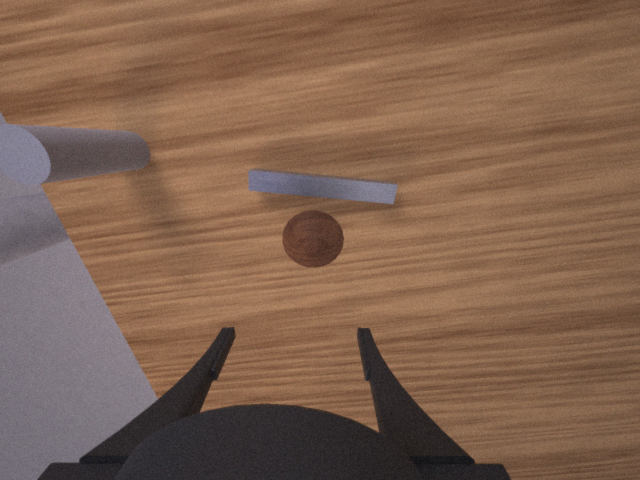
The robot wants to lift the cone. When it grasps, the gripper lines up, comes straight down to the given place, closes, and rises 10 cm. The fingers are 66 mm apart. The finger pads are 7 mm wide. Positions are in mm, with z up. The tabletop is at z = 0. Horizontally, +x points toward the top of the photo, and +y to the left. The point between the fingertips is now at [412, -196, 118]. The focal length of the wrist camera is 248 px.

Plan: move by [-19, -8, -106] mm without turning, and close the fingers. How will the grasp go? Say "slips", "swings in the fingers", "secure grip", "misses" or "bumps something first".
misses
